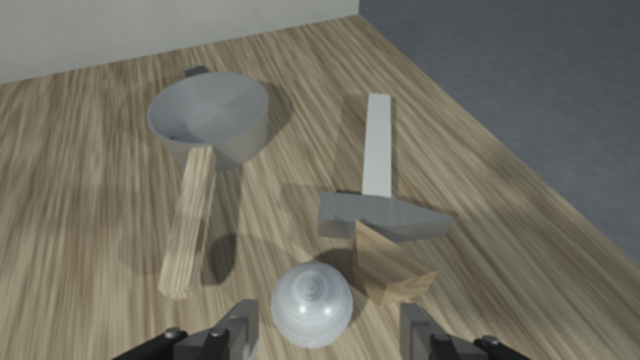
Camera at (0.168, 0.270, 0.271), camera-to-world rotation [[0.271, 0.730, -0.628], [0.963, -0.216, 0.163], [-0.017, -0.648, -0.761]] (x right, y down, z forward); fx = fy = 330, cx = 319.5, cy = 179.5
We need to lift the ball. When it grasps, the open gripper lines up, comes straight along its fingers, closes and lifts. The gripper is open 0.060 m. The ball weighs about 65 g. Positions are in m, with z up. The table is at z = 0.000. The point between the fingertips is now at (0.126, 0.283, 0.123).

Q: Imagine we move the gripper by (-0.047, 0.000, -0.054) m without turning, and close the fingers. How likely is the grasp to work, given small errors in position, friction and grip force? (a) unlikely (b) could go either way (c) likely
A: a
